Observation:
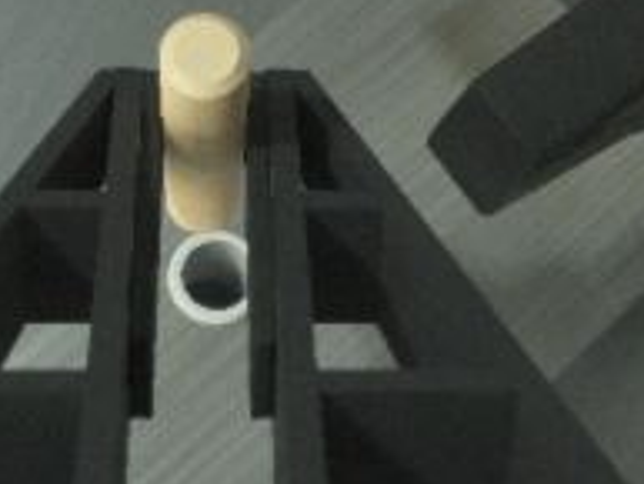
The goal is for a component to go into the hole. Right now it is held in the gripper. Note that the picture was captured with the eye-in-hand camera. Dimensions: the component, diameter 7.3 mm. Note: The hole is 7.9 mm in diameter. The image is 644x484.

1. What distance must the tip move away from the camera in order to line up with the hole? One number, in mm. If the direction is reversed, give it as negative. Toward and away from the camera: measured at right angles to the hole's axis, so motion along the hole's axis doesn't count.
-1.2
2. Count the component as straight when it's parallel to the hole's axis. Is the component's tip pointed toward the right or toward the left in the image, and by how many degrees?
Toward the right, 3°
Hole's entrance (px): (216, 275)
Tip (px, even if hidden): (203, 200)
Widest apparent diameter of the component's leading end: 54 px
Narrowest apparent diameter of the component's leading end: 51 px
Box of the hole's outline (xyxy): [180, 240, 252, 310]
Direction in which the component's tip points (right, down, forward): [-0.08, 0.37, 0.93]
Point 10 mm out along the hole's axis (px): (223, 251)
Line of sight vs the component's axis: 17°
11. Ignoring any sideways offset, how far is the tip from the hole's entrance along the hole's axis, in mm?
Hard to tell when looking along the axis: probably 12 to 34 mm. A look from the side would settle it.
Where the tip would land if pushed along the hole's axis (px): (191, 257)
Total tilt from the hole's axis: 3°
